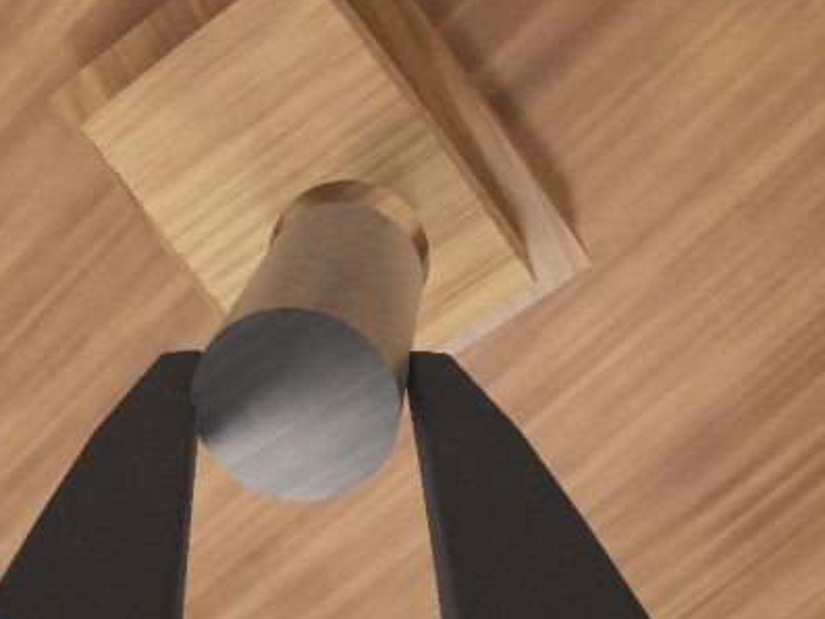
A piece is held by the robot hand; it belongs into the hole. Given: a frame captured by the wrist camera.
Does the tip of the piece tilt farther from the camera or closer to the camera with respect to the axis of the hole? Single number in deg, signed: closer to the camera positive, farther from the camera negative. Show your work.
If it were straight, the piece would be seen about 18° from end-on
It's seen about 19° from end-on
Its back end leans 19 - 18 = 1° farther from the camera, so its tip points closer to the camera
Final answer: 1
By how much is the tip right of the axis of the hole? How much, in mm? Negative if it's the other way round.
0.1
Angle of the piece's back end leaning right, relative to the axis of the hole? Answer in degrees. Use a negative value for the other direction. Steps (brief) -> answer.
Tip at (343, 279)
30 mm back along its center line: (316, 351)
If it were straight, that would be at (325, 349)
The difference has a component of 8.6 px left
At about 7.78 px/mm, that's 8.6 / 7.78 = 1.1 mm
Its back end leans asin(1.1 / 30) = 2° that way, so its tip points right
Final answer: -2
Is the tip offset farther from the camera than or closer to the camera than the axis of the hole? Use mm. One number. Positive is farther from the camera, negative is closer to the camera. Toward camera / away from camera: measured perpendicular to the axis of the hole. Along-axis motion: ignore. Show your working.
Tip at (343, 279), hole at (348, 259)
Gap along the axis ≈ 15.6 mm
Pushed straight in, it lands at (351, 251)
Its miss has a component of 8.0 px closer to the camera
Scale that way ≈ 5.74 px/mm
Offset = 8.0 / 5.74 = 1.4 mm
Final answer: -1.4
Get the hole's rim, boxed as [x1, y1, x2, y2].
[268, 180, 429, 335]
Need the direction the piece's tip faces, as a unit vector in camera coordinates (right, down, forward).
[0.18, -0.33, 0.93]
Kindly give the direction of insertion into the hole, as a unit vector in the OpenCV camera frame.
[0.13, -0.32, 0.94]
